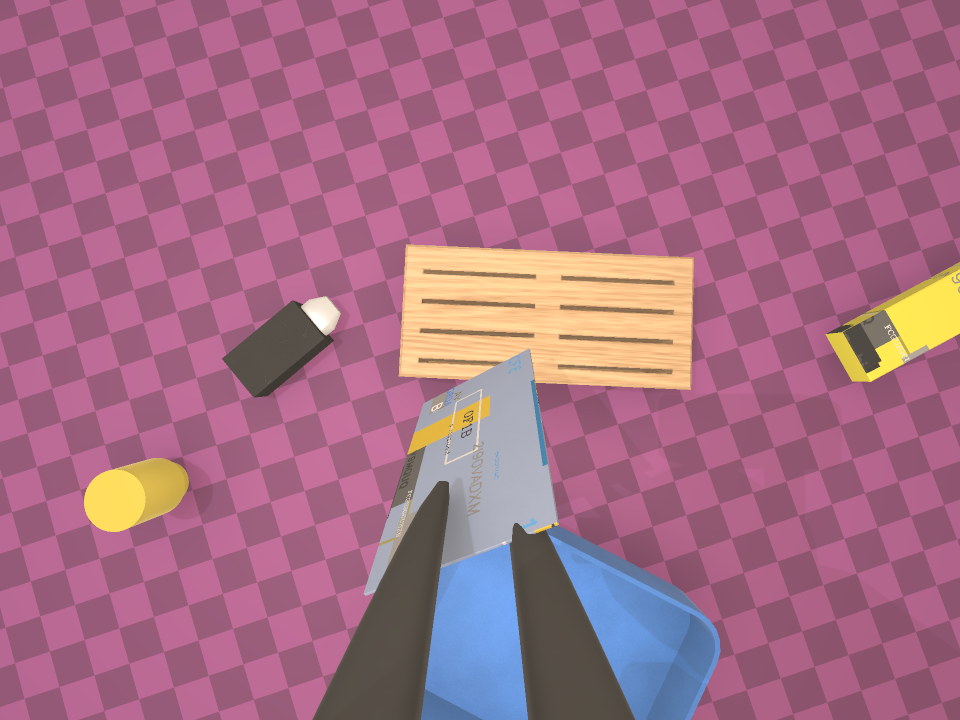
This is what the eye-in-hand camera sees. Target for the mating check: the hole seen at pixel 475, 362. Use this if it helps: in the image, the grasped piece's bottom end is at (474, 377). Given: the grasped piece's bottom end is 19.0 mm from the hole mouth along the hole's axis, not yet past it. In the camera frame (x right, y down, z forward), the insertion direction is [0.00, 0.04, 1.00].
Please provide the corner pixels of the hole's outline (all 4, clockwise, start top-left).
(419, 358), (532, 363), (531, 367), (419, 362)
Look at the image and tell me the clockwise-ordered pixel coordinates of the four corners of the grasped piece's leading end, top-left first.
(425, 401), (526, 349), (527, 351), (427, 403)
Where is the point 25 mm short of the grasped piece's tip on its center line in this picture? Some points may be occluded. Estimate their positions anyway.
(470, 411)
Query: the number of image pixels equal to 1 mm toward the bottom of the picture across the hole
2.1
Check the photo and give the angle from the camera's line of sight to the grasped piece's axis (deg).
30 degrees
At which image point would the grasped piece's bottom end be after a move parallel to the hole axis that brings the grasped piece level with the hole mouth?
(475, 377)
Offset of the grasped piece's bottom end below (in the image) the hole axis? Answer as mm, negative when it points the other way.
7
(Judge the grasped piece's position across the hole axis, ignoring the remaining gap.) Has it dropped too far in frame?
Yes
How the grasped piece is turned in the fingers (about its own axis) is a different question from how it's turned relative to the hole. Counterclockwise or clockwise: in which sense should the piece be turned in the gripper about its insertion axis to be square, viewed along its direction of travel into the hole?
Clockwise
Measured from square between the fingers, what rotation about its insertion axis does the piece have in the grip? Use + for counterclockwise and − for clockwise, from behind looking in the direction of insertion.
32°
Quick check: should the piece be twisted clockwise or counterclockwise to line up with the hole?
clockwise
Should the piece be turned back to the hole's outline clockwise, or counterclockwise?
clockwise
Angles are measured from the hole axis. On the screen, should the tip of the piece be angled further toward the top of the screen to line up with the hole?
No
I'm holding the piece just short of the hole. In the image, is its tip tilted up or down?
Up
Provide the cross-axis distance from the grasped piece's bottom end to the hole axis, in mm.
7 mm
